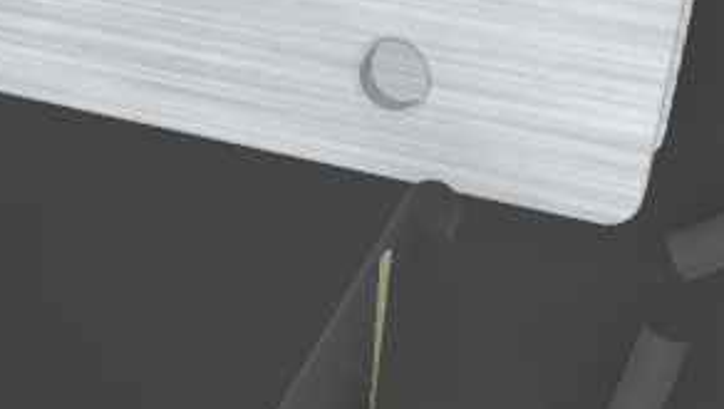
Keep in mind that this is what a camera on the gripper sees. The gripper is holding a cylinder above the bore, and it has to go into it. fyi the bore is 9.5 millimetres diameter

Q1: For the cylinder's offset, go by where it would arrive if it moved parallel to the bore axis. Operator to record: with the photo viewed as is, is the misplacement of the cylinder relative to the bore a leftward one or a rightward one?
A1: Rightward

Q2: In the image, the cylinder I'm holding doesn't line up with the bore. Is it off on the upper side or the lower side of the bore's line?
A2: lower

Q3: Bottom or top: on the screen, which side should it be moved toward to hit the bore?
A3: top

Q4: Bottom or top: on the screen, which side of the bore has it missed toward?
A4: bottom

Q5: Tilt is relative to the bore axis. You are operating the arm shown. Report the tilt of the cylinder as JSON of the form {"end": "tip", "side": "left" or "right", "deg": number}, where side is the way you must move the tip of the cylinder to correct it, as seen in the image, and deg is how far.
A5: {"end": "tip", "side": "right", "deg": 5}

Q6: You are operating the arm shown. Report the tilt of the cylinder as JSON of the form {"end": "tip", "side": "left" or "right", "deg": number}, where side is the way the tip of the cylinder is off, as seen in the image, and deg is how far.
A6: {"end": "tip", "side": "left", "deg": 5}

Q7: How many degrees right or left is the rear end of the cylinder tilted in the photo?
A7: 5° right.
